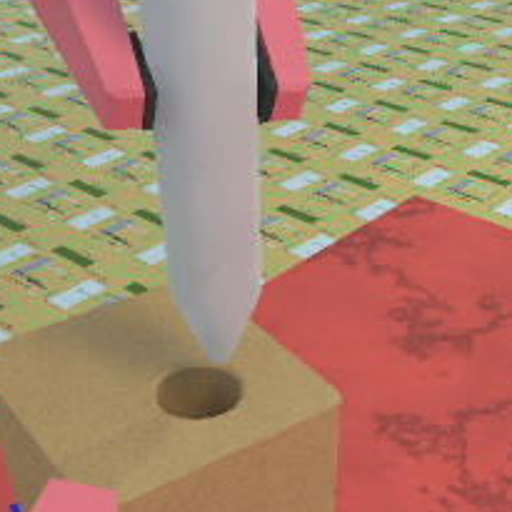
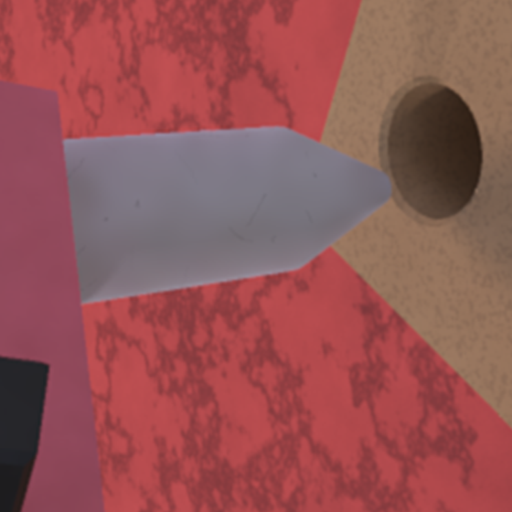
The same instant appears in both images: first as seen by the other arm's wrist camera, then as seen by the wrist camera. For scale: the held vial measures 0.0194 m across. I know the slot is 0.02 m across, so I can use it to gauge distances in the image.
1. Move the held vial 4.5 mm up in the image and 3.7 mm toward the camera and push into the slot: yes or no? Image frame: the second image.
Yes. It's already straight, so go ahead.

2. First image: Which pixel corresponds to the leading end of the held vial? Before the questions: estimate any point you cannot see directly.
[219, 357]

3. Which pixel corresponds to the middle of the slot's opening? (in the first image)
[198, 388]

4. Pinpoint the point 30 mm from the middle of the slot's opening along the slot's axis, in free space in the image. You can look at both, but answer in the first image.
[188, 270]

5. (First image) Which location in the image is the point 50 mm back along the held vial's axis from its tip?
[205, 133]

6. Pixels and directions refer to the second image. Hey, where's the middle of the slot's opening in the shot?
[427, 151]

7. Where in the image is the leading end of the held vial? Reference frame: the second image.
[380, 187]

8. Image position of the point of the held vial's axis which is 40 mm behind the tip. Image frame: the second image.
[131, 214]

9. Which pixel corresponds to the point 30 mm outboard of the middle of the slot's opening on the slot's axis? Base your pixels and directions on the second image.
[256, 166]

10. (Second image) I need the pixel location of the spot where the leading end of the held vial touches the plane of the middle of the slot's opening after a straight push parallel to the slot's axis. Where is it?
[413, 183]

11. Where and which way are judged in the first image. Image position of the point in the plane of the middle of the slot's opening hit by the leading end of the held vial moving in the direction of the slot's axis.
[221, 380]
